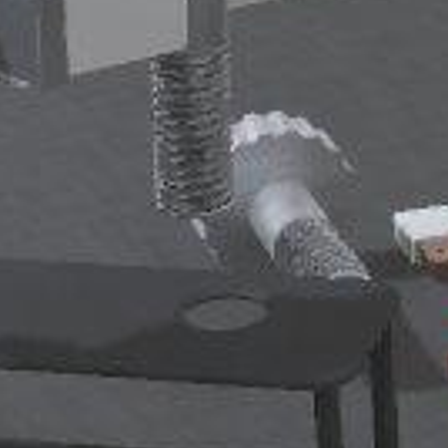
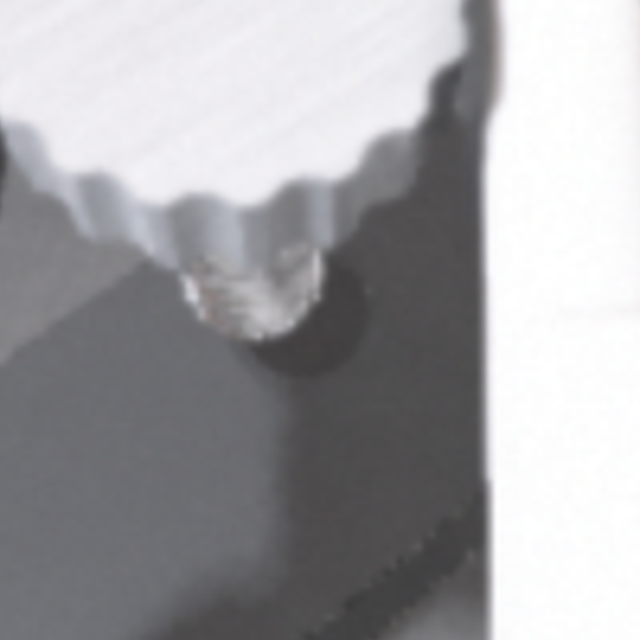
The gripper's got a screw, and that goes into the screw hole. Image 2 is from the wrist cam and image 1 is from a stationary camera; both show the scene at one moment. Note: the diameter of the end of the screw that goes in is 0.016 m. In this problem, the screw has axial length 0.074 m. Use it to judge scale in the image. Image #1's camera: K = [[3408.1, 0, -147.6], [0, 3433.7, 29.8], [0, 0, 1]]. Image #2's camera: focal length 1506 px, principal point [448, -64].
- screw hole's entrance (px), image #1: [224, 308]
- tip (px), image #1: [195, 203]
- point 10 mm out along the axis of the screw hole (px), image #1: [221, 261]
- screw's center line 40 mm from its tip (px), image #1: [188, 15]
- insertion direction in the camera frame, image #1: [0.11, 0.94, 0.31]
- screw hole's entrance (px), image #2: [304, 312]
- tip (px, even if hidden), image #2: [253, 275]
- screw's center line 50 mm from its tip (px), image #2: [235, 94]
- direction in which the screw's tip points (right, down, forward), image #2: [-0.08, 0.51, 0.86]
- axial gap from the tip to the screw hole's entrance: 22.0 mm
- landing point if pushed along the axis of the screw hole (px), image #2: [272, 330]
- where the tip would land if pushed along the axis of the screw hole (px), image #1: [203, 305]
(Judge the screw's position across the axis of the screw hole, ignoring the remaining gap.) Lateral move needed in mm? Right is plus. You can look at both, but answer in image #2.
4.6 mm
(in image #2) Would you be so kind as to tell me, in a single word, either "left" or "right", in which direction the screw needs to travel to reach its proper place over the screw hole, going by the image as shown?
right
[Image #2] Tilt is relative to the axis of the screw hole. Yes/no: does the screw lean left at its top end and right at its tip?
no
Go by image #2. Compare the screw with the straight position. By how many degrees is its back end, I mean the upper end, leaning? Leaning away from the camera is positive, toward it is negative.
-2°
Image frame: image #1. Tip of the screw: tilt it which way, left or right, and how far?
2° to the right
